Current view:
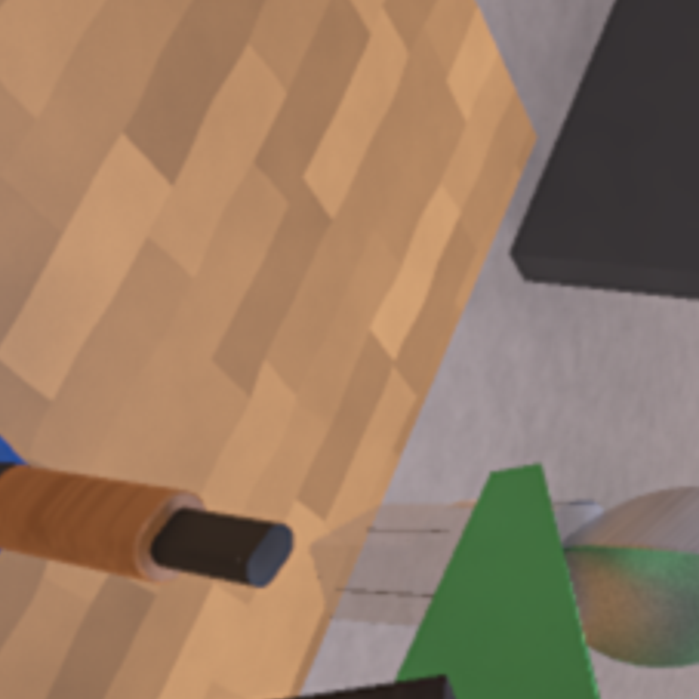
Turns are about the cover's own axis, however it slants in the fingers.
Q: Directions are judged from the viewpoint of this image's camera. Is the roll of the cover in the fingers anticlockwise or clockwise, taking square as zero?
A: Clockwise

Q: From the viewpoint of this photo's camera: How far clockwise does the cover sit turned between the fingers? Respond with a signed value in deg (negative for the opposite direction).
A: 16.4

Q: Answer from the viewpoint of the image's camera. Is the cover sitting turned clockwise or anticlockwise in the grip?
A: Clockwise

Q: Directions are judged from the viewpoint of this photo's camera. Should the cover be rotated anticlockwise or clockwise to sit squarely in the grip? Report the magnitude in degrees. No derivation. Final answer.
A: 16.4 deg anticlockwise
